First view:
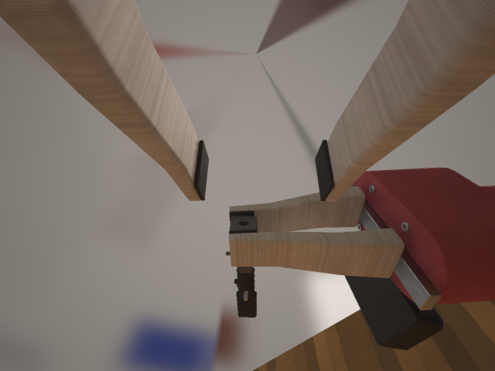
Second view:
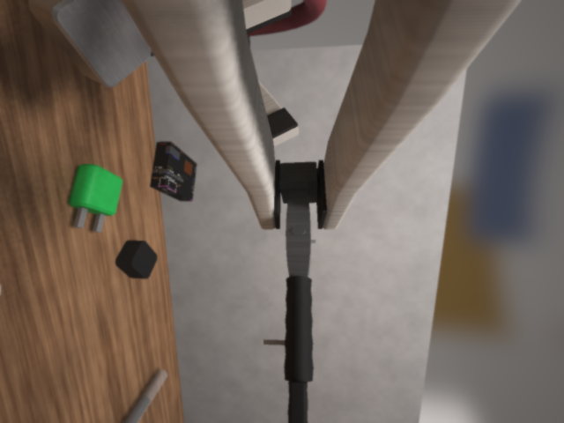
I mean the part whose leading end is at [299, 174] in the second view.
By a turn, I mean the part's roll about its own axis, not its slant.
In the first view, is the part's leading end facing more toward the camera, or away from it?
toward

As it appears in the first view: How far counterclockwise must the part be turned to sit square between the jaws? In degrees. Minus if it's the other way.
5

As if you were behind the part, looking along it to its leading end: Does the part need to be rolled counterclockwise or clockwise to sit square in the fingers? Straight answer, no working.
clockwise

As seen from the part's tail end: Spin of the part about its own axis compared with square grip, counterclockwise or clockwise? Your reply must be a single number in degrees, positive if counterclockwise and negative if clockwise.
5
